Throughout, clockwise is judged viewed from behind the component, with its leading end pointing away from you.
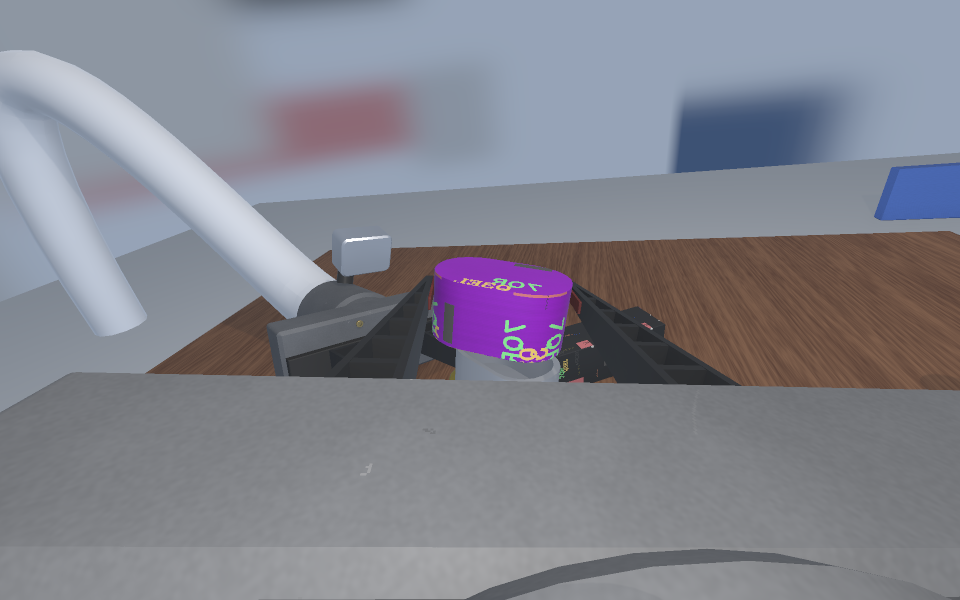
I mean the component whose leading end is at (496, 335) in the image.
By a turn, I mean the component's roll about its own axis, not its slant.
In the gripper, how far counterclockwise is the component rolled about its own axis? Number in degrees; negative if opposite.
-18.2
